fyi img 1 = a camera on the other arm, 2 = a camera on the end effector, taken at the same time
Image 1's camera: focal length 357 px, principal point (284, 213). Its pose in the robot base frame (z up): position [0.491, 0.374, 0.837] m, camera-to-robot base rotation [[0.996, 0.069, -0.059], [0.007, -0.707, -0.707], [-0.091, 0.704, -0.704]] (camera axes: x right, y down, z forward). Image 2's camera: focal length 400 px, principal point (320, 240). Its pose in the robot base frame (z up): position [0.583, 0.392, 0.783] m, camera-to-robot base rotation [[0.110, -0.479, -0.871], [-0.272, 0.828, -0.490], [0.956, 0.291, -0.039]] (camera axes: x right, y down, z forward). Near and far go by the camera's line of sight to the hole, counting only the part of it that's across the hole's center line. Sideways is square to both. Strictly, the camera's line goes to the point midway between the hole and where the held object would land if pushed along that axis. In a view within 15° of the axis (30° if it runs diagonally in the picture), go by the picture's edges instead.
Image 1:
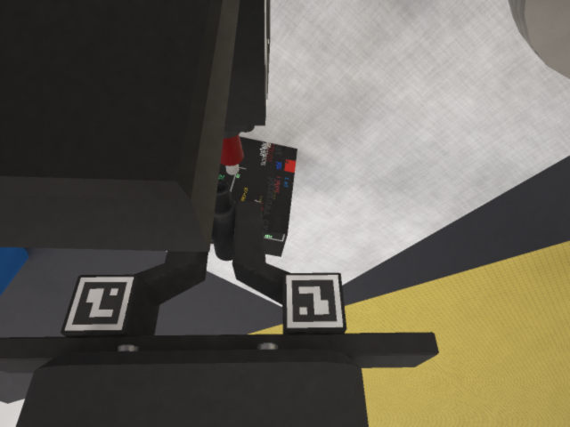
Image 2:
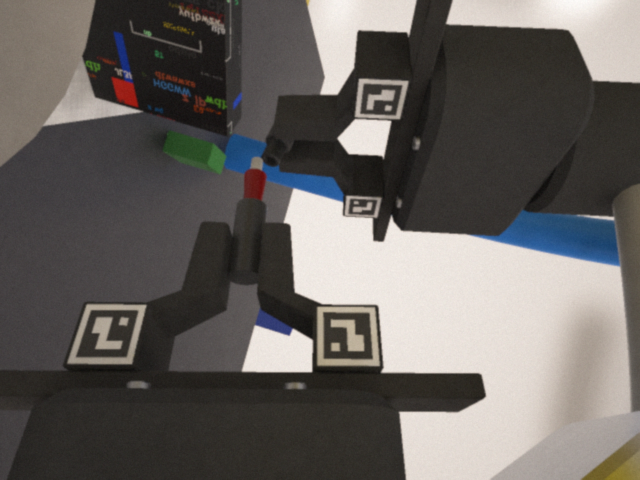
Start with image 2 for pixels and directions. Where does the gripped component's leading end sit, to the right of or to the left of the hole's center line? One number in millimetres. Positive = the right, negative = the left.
-4.2
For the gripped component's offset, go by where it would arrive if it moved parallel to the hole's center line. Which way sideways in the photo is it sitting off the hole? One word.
left
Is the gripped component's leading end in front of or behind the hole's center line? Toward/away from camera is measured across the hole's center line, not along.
In front
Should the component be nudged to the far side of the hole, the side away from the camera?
Yes
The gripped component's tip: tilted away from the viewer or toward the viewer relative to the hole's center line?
Away
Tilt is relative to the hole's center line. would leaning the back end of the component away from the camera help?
yes
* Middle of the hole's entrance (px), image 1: (218, 187)
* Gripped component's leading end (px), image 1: (232, 170)
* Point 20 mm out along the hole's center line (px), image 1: (210, 134)
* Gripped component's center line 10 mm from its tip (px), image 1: (229, 150)
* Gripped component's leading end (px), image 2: (257, 160)
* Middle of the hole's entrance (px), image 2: (269, 160)
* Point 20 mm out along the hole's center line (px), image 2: (250, 201)
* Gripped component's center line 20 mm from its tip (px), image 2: (252, 203)
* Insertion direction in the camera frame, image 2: [0.29, -0.82, 0.49]
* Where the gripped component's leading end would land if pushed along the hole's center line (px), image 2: (262, 150)
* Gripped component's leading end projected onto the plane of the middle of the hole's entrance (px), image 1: (234, 182)
